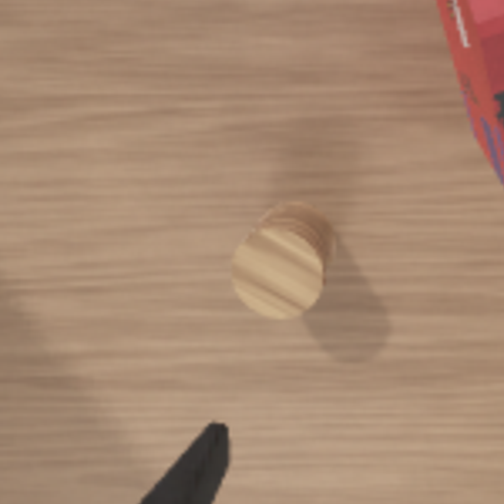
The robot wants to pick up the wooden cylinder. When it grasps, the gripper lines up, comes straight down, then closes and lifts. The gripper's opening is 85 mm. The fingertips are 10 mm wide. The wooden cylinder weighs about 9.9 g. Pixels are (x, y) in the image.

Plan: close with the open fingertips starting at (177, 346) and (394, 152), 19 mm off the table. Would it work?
Yes.
